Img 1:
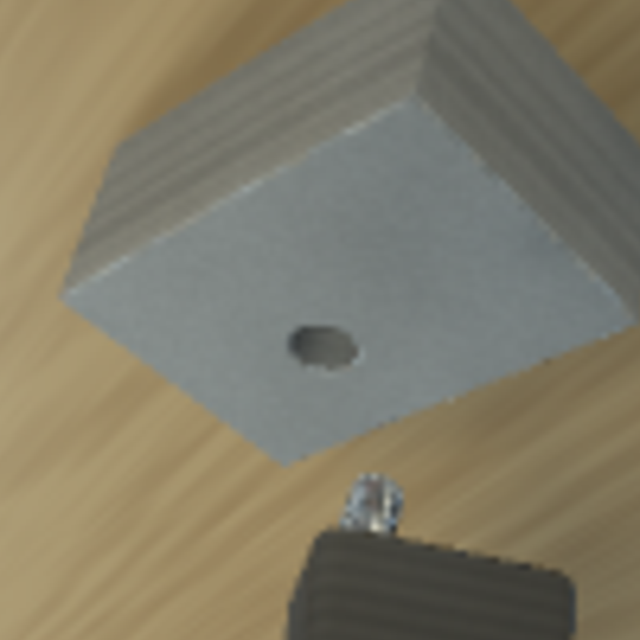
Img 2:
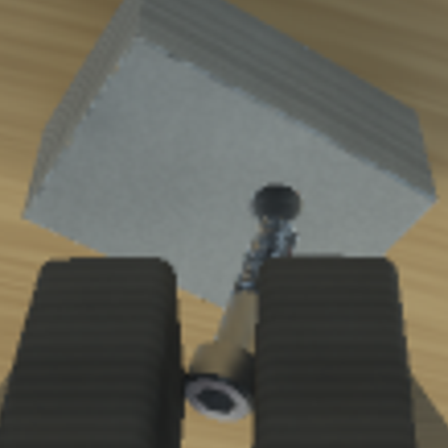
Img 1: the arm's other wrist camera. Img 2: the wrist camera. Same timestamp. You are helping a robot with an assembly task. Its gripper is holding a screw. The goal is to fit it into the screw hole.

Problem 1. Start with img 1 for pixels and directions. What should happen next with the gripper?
Tilt the screw's back end 4.1° right and 17.0° to the far side, pivoting on its tip. Shift the screw 6 mm left. Then guide it straight in.
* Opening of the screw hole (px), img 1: (323, 350)
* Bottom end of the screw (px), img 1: (377, 494)
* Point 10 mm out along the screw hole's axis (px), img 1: (298, 456)
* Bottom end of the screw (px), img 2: (277, 231)
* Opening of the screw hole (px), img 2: (276, 206)
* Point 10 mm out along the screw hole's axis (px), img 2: (279, 269)
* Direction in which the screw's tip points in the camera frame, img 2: [0.25, -0.79, 0.55]
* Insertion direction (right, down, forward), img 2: [-0.04, -0.75, 0.65]
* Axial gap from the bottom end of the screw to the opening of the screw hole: 12 mm
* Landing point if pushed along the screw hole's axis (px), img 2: (273, 157)
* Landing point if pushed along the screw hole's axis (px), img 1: (402, 370)
